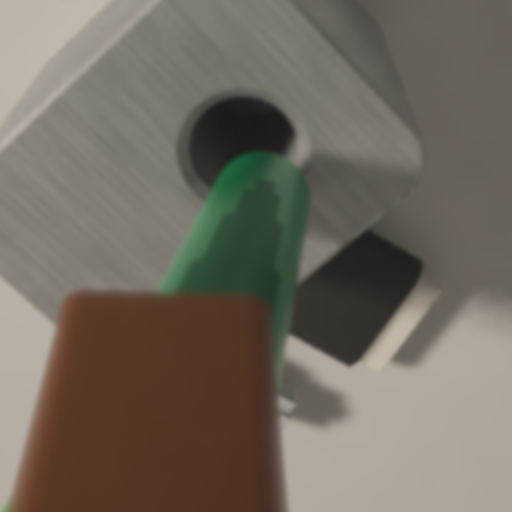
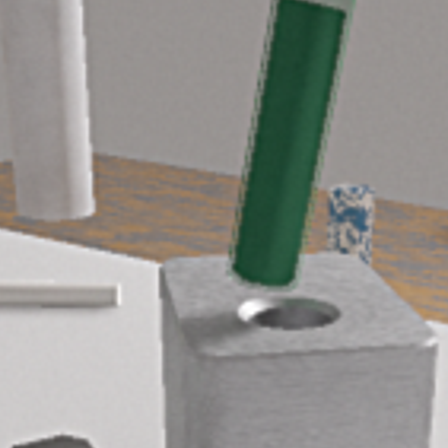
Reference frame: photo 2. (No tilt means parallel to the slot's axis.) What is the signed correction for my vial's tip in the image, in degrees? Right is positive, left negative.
10°
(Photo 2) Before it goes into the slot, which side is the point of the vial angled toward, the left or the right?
It's angled toward the left.
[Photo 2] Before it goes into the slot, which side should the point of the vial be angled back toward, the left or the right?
It should be angled back toward the right.
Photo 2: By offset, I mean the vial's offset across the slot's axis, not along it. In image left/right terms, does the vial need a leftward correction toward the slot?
No
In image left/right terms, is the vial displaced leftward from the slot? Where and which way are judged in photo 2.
Yes
